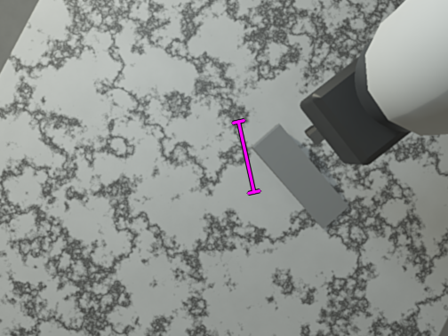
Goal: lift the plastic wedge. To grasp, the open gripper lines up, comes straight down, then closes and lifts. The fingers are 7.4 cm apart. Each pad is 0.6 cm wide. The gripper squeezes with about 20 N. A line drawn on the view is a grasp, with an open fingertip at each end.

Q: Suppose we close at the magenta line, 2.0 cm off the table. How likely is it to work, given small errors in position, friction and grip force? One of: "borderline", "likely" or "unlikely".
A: unlikely
